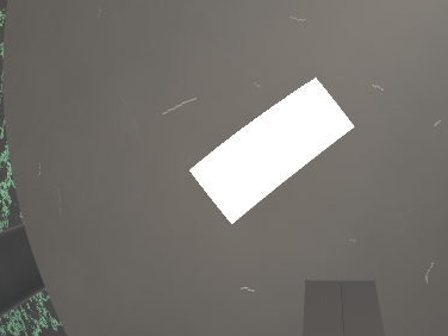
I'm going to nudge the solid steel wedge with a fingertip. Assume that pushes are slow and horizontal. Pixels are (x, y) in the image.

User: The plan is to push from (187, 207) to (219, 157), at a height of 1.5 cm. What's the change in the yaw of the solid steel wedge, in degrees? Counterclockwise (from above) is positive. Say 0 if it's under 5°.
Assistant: -15
